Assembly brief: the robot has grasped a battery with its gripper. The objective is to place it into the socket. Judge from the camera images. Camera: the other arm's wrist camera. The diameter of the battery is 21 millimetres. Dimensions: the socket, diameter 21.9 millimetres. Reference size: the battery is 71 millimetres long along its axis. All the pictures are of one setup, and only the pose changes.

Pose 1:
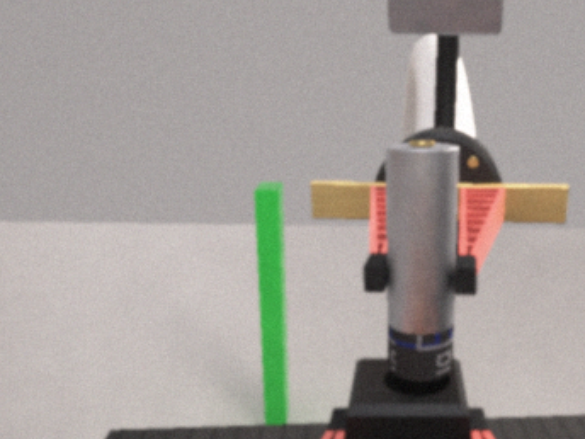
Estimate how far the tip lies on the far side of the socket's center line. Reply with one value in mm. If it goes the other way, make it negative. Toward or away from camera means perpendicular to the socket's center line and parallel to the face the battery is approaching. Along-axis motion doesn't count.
1.7
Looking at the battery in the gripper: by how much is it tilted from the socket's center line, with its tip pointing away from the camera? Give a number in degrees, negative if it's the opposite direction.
0.0

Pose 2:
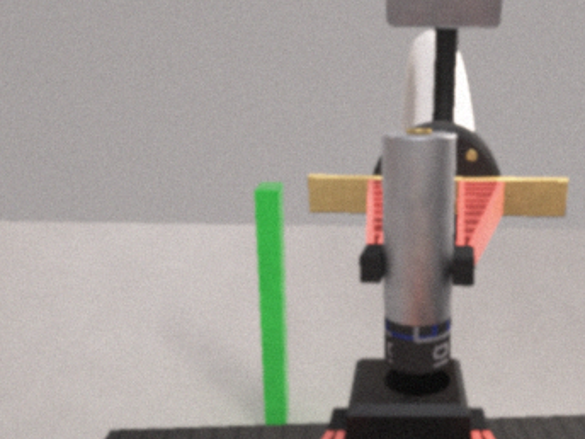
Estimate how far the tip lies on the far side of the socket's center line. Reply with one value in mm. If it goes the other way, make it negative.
0.0
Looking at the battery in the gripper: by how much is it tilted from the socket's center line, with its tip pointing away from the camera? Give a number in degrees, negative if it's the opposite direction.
0.0

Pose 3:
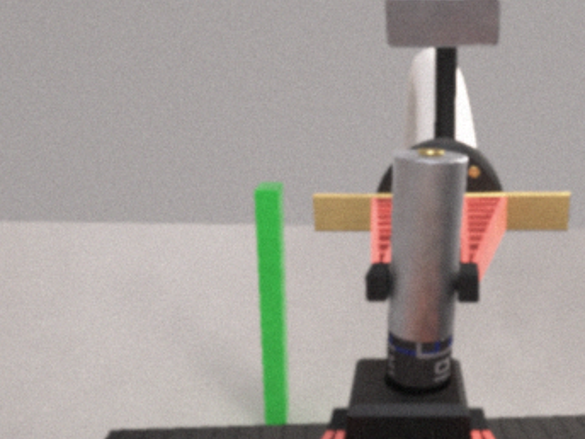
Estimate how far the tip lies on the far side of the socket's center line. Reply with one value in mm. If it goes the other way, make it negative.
2.1
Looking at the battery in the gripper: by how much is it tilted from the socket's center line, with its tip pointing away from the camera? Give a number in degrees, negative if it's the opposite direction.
2.4

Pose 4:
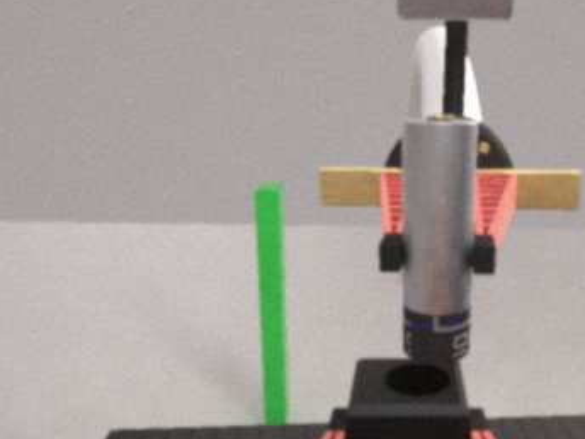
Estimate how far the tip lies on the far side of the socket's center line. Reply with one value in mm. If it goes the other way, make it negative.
-0.2
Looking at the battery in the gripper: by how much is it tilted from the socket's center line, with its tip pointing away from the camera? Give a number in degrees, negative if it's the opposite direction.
0.0

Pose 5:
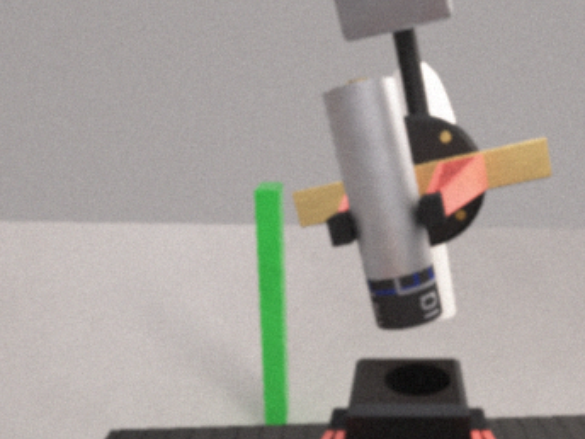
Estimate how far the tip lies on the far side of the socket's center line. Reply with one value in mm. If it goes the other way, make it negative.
-1.3
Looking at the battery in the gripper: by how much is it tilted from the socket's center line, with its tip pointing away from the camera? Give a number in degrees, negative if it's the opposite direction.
-5.2

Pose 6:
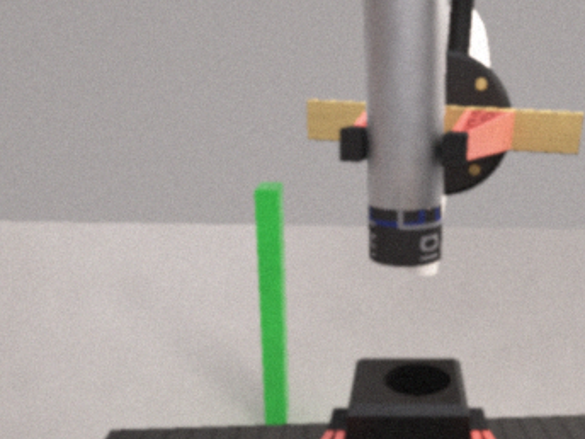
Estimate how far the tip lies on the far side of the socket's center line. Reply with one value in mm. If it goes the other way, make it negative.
-5.4
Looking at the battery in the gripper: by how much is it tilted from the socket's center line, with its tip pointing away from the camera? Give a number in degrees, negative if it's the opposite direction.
0.0

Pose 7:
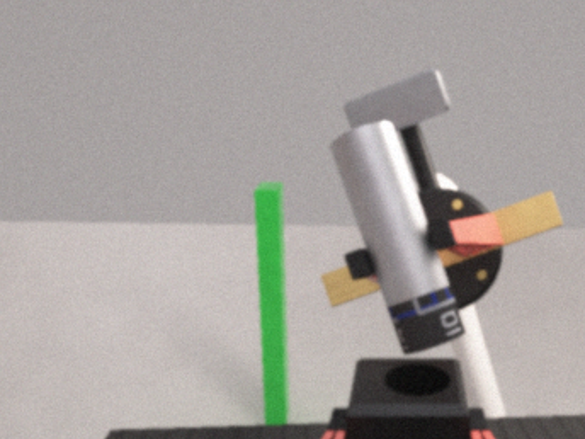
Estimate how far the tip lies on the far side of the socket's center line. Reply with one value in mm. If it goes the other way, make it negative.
0.0
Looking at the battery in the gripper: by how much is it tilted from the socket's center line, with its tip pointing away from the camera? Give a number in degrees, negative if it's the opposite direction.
-18.5

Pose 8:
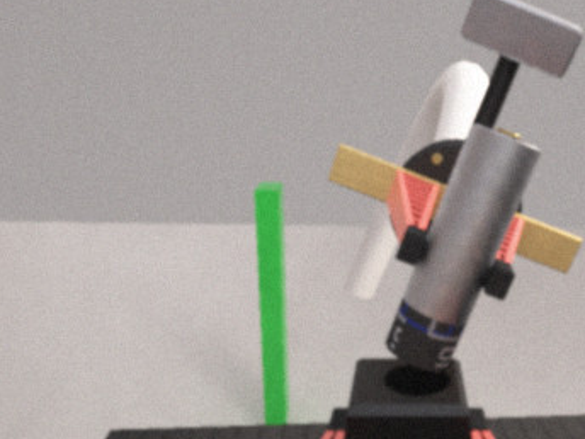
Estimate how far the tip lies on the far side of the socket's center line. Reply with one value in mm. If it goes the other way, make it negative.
-4.7
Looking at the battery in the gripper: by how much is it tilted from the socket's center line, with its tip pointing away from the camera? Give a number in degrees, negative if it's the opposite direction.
-2.7
